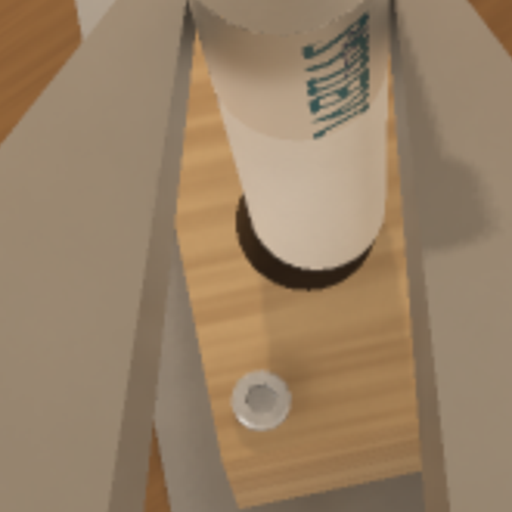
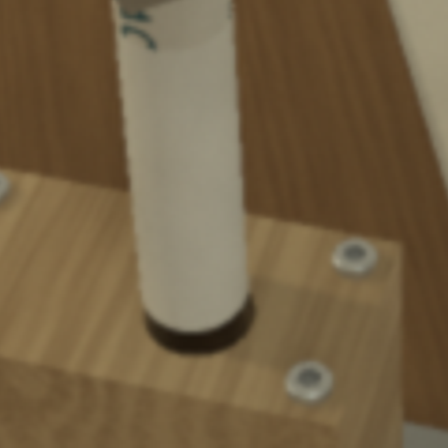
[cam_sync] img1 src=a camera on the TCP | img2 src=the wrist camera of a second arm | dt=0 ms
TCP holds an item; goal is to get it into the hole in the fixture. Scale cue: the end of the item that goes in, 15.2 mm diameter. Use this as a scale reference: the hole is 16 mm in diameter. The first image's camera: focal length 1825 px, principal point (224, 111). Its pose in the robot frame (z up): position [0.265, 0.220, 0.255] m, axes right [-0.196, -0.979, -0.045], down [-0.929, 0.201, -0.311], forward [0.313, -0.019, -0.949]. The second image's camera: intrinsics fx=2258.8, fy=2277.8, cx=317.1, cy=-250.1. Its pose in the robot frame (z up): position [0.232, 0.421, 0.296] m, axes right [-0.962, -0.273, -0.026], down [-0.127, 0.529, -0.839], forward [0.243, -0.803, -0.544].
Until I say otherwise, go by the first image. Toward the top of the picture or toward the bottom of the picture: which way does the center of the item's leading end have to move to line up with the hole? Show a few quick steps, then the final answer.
Tip at (317, 204), hole at (306, 221)
Gap along the axis ≈ 2.1 mm
Pushed straight in, it lands at (317, 209)
Its miss has a component of 11.6 px toward the top of the picture
Scale that way ≈ 8.58 px/mm
Offset = 11.6 / 8.58 = 1.4 mm
Final answer: Down
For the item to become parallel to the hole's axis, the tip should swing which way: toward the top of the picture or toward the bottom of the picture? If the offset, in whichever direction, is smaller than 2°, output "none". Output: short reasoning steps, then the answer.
Tip at (317, 204)
50 mm back along its center line: (299, 65)
If it were straight, that would be at (319, 52)
The difference has a component of 13.2 px toward the bottom of the picture
At about 10.99 px/mm, that's 13.2 / 10.99 = 1.2 mm
Its rear end leans asin(1.2 / 50) = 1° that way, so its tip points toward the top of the picture
Final answer: none
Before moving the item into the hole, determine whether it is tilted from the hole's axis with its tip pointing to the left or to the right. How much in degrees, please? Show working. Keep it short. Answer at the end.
Tip at (317, 204)
50 mm back along its center line: (299, 65)
If it were straight, that would be at (319, 52)
The difference has a component of 20.5 px to the left
At about 11.68 px/mm, that's 20.5 / 11.68 = 1.8 mm
Its rear end leans asin(1.8 / 50) = 2° that way, so its tip points to the right
Final answer: Right, 2°
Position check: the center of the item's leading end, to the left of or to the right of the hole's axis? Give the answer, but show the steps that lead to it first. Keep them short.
Tip at (317, 204), hole at (306, 221)
Gap along the axis ≈ 2.1 mm
Pushed straight in, it lands at (317, 209)
Its miss has a component of 11.2 px to the right
Scale that way ≈ 8.87 px/mm
Offset = 11.2 / 8.87 = 1.3 mm
Final answer: Right
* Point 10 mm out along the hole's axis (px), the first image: (306, 197)
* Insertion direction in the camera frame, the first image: [0.04, 0.31, 0.95]
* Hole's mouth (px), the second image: (199, 313)
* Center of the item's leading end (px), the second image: (194, 293)
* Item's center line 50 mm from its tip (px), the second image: (174, 29)
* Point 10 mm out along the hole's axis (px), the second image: (195, 262)
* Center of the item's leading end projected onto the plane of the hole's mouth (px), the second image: (195, 304)
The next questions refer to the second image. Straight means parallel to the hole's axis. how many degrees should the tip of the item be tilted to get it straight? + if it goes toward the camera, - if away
+2°
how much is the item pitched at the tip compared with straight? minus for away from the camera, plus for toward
-2°
